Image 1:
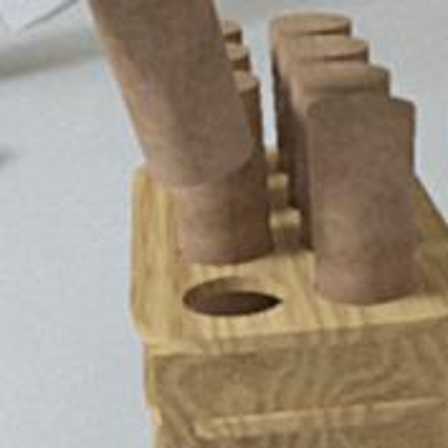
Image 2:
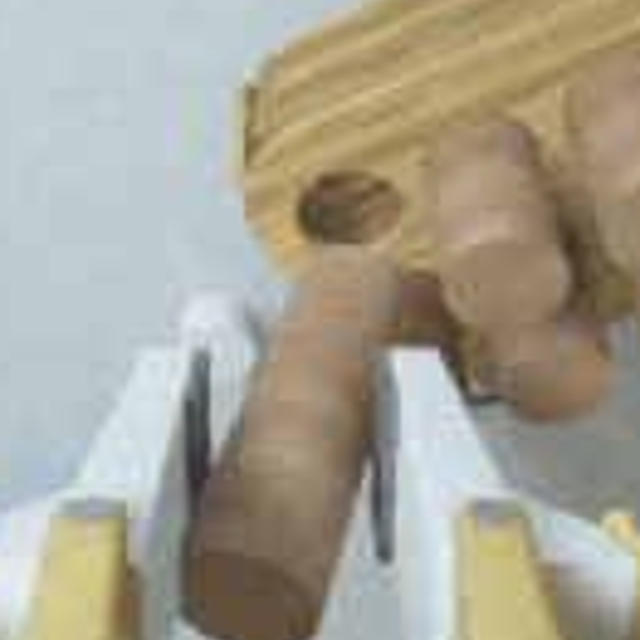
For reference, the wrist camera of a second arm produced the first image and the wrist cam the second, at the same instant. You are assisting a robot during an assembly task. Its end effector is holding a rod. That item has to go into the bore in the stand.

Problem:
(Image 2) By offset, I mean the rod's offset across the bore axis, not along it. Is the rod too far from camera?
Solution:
No

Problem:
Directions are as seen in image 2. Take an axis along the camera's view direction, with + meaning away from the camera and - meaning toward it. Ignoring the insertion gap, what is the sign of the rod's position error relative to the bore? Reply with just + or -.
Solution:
-

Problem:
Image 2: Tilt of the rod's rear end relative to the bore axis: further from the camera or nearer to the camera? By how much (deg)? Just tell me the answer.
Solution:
nearer, 6.4°

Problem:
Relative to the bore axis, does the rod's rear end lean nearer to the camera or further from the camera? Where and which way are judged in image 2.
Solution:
nearer

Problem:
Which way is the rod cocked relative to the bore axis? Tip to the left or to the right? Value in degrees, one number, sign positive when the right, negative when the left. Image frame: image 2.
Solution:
14.0

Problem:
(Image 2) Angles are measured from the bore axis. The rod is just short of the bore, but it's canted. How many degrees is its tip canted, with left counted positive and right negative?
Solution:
-14.0°
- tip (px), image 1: (201, 156)
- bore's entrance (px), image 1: (234, 295)
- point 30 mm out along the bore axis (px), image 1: (217, 130)
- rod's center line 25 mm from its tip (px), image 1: (153, 10)
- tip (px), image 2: (355, 295)
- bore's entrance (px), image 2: (350, 215)
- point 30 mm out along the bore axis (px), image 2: (356, 331)
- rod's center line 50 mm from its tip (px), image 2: (271, 523)
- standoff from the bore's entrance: 25.3 mm
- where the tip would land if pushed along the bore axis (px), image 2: (350, 199)
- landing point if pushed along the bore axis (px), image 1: (216, 294)

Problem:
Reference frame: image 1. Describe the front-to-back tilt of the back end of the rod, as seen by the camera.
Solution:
Leaning toward the camera

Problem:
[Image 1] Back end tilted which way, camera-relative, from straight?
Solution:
Toward the camera.
